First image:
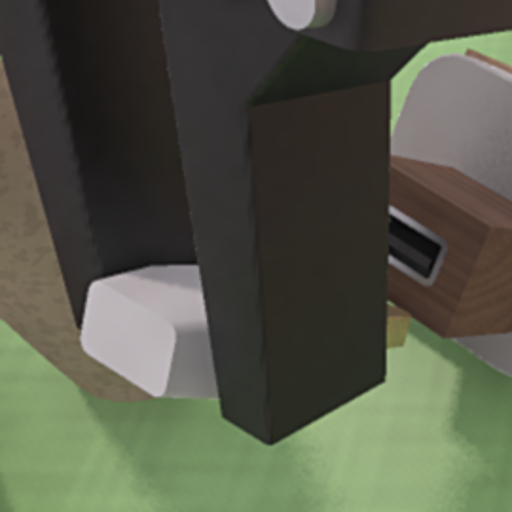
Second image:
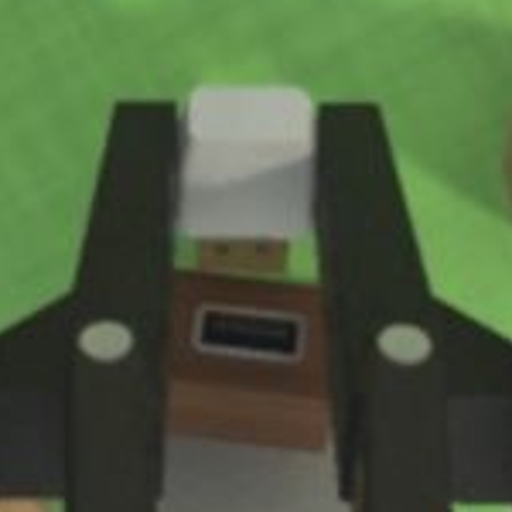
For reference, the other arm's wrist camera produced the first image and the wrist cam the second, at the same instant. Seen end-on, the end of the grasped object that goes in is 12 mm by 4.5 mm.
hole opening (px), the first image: (402, 241)
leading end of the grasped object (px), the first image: (375, 313)
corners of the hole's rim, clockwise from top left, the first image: (376, 204), (443, 246), (428, 280), (362, 237)
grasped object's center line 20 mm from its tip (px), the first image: (233, 327)
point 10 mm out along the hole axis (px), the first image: (342, 237)
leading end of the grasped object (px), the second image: (241, 258)
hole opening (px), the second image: (249, 332)
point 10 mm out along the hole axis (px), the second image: (251, 297)
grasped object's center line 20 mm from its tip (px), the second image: (246, 170)
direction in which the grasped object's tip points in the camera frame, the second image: [-0.02, 0.56, 0.83]
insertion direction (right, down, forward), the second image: [-0.01, 0.52, 0.85]
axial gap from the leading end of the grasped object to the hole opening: 2.3 mm
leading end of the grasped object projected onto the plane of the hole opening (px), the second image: (241, 266)
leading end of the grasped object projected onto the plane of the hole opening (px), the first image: (388, 313)
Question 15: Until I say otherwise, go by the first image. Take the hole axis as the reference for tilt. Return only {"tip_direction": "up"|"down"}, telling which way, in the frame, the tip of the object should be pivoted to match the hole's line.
{"tip_direction": "down"}
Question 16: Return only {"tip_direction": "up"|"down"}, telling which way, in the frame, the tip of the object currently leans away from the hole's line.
{"tip_direction": "up"}
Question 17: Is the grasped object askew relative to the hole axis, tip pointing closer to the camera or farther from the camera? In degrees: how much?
1° closer
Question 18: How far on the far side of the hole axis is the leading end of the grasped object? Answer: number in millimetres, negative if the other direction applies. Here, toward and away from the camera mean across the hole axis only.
2.3
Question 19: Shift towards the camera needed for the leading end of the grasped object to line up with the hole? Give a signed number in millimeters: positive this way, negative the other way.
2.3
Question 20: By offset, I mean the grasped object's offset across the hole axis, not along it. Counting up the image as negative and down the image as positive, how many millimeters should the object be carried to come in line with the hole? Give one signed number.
-9.5 mm
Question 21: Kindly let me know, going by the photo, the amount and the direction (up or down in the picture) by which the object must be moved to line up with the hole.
Up, 9.5 mm
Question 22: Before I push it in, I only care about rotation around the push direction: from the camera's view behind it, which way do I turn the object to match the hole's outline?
Clockwise
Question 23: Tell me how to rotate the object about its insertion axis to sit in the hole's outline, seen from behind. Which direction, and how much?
Clockwise, 7 degrees
